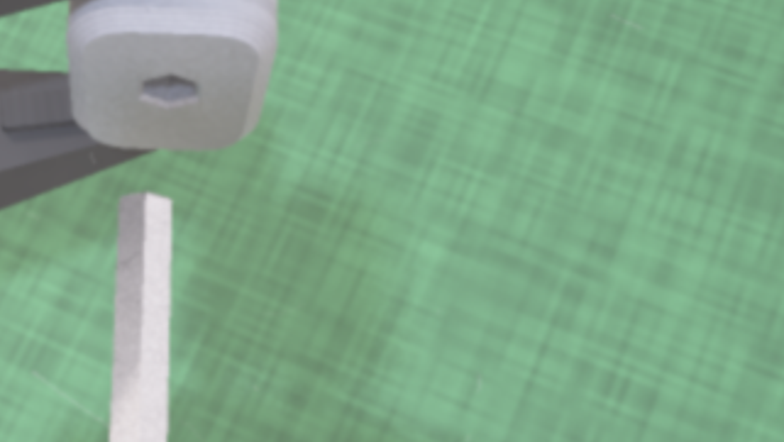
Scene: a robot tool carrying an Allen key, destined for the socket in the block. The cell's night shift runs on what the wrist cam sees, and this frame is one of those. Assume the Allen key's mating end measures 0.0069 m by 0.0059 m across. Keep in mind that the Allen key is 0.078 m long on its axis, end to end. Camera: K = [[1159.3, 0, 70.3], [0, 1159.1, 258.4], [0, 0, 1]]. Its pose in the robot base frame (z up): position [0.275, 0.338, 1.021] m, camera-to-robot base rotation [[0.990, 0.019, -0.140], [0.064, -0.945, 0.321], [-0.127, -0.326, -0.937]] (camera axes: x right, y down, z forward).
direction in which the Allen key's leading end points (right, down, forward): [0.05, -0.94, 0.33]
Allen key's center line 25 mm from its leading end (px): x=138, y=415
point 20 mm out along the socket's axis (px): x=162, y=253
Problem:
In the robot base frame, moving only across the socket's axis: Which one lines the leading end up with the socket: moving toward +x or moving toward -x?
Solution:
+x
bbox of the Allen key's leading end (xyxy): [122, 192, 167, 210]
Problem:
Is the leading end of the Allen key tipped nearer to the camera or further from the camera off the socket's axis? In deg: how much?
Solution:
0 deg
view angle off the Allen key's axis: 68 deg
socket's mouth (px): x=169, y=92
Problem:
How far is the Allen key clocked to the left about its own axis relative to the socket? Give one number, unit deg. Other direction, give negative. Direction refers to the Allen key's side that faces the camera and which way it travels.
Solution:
-1
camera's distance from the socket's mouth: 13.6 cm
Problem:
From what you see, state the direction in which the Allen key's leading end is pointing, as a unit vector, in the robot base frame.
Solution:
[-0.02, 1.00, -0.01]
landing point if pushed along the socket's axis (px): x=149, y=104
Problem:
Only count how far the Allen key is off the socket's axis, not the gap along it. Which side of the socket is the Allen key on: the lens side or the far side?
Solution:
the far side
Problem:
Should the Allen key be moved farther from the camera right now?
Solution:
No
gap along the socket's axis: 12.5 mm
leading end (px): x=144, y=201
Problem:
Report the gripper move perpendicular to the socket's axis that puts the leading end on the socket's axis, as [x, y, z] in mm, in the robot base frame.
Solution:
[2.5, 0.1, 3.2]
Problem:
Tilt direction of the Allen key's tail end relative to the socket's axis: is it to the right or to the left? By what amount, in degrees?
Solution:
right, 1 deg
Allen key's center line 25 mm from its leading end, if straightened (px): x=134, y=415
